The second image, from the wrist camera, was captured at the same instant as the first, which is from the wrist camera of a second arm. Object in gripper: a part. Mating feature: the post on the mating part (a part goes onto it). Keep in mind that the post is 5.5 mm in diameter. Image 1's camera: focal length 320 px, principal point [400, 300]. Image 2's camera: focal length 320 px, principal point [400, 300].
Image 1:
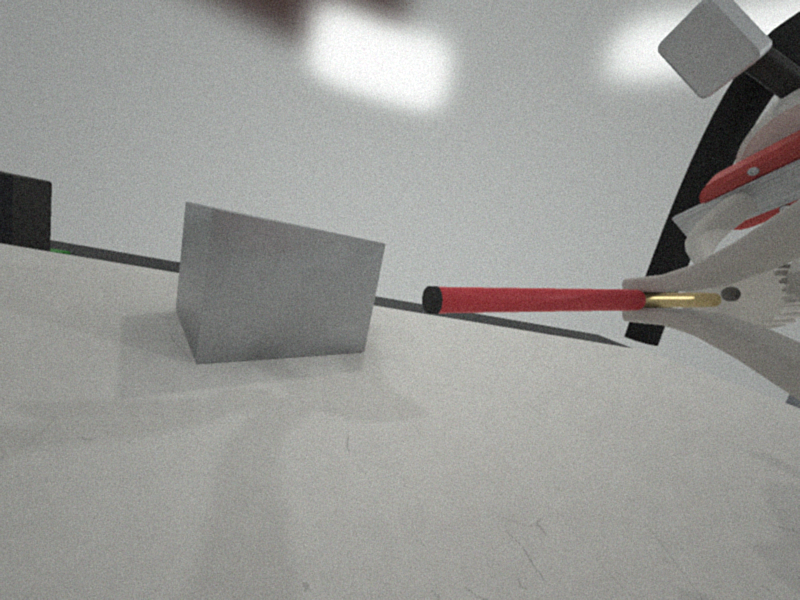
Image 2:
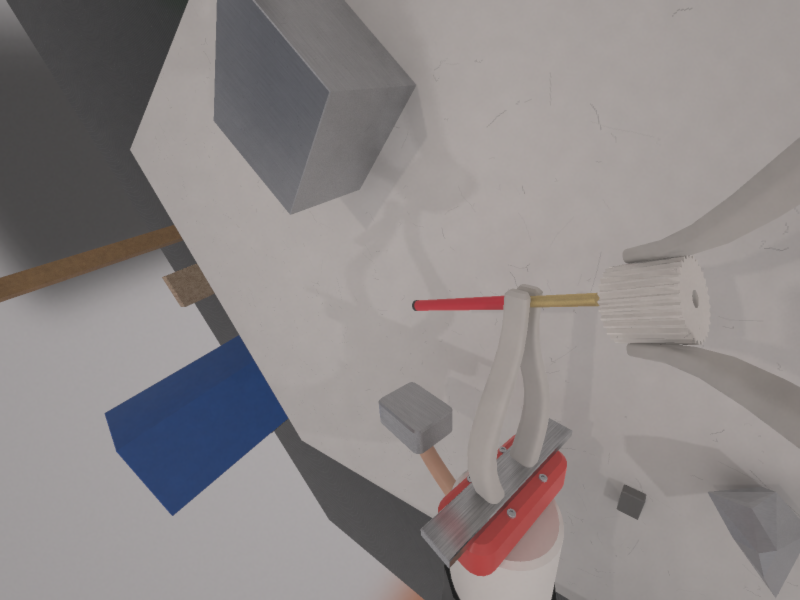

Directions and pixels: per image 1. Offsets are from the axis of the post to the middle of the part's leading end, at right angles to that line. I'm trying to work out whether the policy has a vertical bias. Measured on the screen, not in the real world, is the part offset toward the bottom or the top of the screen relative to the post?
Top
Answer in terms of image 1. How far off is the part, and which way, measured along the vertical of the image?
2.3 mm toward the top
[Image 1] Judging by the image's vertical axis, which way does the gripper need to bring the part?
Down
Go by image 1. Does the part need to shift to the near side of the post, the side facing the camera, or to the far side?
far
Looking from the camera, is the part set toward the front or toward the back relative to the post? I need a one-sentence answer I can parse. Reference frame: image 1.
It is set toward the front.
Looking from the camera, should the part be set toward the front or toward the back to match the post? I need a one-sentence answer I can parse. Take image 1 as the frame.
It should be set toward the back.
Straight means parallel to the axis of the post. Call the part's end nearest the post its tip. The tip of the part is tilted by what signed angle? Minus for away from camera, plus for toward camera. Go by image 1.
+4°
